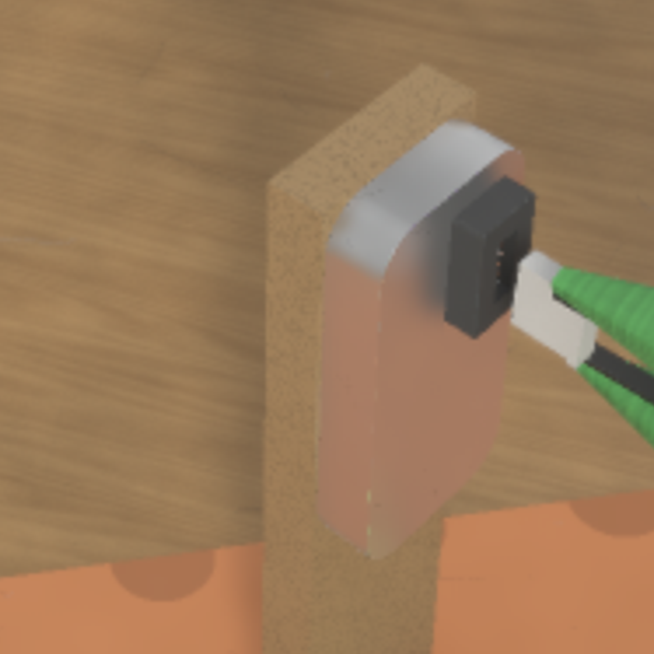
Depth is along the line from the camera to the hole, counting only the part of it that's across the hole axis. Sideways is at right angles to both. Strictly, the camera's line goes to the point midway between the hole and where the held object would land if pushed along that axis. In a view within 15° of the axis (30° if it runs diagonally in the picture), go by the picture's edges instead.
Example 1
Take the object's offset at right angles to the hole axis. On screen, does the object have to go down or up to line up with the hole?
Up
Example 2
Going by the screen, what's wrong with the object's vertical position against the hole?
It's low
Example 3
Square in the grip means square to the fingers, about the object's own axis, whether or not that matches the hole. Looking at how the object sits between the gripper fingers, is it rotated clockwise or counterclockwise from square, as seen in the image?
Clockwise
